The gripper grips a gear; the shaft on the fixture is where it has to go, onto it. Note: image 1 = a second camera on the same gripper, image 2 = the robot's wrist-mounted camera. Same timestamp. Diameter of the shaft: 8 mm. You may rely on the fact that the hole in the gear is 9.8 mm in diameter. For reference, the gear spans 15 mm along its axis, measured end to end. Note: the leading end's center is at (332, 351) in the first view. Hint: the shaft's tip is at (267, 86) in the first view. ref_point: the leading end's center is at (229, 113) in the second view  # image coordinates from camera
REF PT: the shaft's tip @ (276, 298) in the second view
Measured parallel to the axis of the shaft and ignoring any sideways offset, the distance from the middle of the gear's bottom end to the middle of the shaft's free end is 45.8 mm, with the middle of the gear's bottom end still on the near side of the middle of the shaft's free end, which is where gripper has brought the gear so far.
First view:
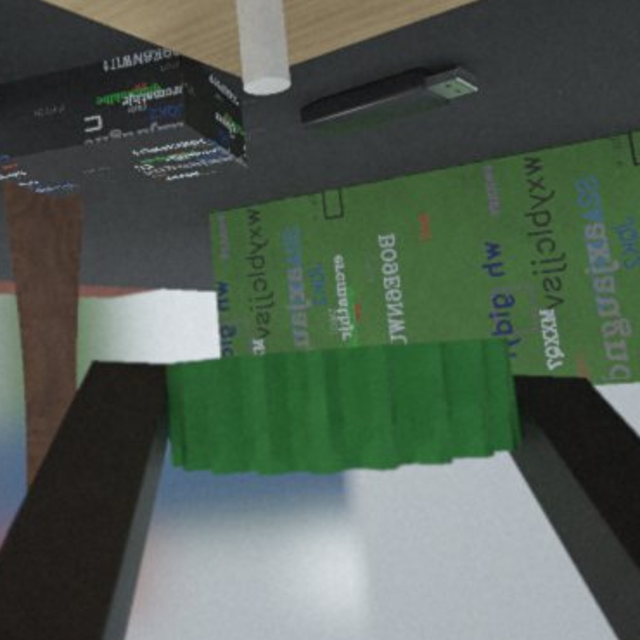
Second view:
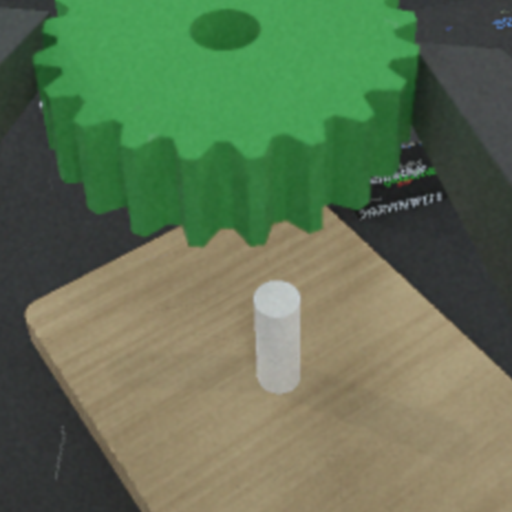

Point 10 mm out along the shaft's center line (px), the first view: (272, 141)
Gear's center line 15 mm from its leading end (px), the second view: (225, 29)
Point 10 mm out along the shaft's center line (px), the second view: (275, 260)
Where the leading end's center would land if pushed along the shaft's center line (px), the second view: (241, 316)
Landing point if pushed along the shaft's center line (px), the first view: (303, 75)

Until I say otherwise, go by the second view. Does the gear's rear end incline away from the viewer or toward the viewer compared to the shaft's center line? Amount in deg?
0 degrees

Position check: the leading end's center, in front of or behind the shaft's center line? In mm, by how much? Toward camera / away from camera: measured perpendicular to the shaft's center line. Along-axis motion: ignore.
In front, 3.6 mm

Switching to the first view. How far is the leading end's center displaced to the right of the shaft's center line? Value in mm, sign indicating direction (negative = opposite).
6.3

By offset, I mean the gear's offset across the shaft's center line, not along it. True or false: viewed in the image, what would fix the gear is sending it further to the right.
False
